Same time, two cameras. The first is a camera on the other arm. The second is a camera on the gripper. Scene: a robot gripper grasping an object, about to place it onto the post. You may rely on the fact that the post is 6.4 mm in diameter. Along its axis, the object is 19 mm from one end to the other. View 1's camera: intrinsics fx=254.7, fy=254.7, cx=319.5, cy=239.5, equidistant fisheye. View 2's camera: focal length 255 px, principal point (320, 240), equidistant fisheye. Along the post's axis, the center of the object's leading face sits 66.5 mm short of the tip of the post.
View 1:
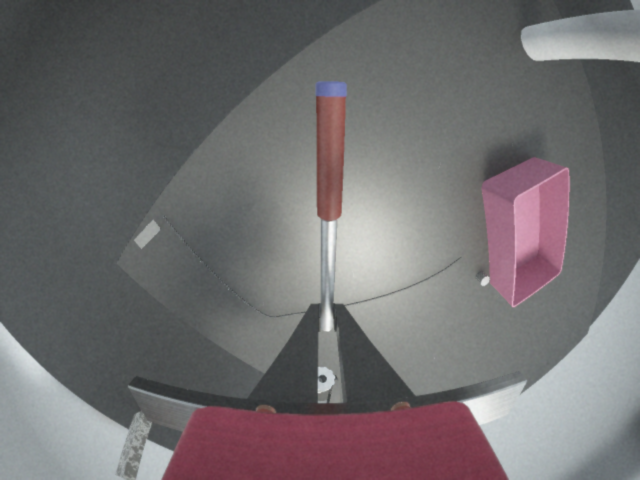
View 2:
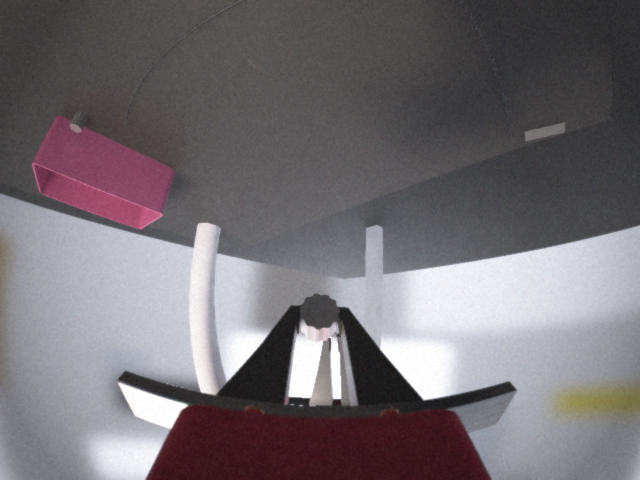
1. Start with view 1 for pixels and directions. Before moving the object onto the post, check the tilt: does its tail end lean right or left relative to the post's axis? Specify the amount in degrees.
left, 13°

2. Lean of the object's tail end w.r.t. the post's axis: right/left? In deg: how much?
left, 13°

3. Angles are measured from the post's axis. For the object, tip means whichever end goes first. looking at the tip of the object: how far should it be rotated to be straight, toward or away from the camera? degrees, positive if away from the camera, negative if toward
+16°
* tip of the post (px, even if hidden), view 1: (326, 327)
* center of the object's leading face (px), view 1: (322, 378)
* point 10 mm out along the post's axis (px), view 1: (326, 337)
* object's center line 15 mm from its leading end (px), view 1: (318, 381)
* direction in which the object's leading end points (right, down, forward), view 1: [0.21, -0.63, -0.75]
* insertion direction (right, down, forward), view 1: [0.00, -0.83, -0.55]
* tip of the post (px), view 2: (331, 334)
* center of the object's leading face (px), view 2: (318, 325)
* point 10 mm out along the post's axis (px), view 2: (330, 333)
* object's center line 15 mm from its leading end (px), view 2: (319, 314)
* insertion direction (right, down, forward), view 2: [0.17, 0.42, 0.89]
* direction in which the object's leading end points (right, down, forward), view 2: [-0.04, 0.66, 0.75]
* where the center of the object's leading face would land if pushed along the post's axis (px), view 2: (333, 333)
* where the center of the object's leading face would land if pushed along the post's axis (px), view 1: (323, 327)
